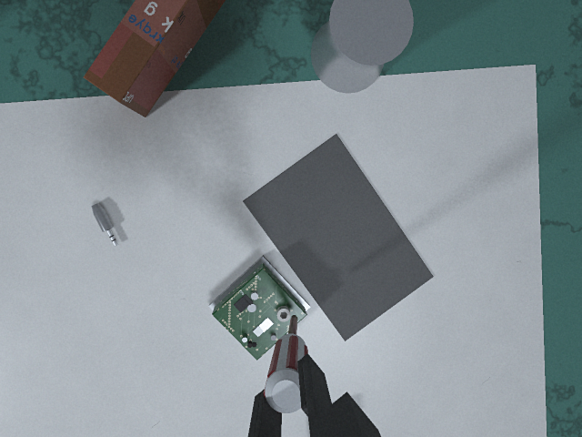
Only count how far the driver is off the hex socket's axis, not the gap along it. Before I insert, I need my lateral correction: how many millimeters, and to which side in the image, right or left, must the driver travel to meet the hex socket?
7 mm, left

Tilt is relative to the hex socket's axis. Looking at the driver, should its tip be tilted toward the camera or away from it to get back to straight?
toward

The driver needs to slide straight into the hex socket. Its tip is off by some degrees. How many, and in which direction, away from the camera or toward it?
9.0 degrees, away from the camera.

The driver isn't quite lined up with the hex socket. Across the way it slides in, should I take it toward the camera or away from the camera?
toward

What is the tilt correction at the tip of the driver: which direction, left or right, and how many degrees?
Left, 4.4°
